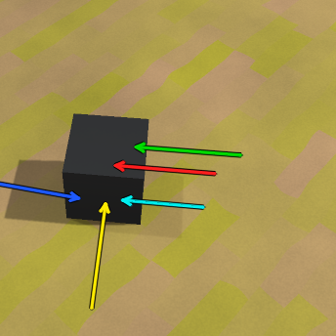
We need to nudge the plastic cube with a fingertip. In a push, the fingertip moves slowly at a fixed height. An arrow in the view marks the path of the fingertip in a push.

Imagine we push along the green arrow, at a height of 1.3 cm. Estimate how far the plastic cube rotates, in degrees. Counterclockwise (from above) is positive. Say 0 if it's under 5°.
27
